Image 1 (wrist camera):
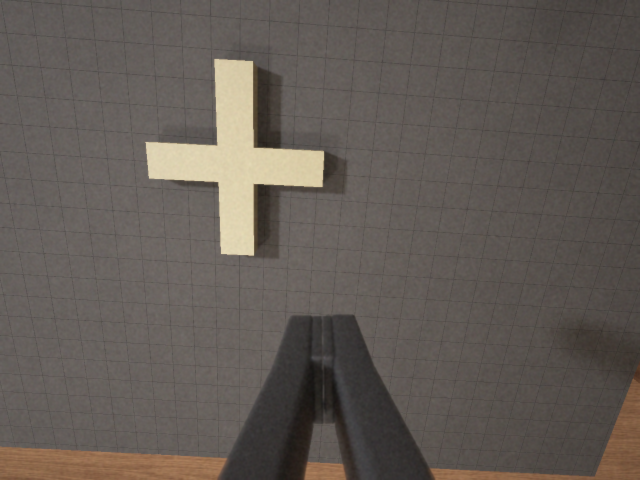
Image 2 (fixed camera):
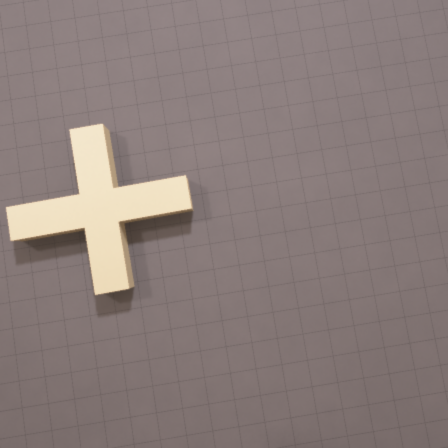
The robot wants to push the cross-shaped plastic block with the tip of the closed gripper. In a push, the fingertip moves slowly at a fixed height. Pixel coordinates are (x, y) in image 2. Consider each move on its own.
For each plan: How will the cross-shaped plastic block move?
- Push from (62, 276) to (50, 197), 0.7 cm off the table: It slides, and turns clockwise by about 30° (seen from above).
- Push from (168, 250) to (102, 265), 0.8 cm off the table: It slides, and turns clockwise by about 25° (seen from above).
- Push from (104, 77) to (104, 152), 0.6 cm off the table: It slides along with almost no turn.
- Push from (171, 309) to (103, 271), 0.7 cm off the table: It slides, and turns clockwise by about 25° (seen from above).
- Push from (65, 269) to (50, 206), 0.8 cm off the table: It slides, and turns clockwise by about 25° (seen from above).
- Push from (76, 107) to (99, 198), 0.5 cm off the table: It slides along with almost no turn.
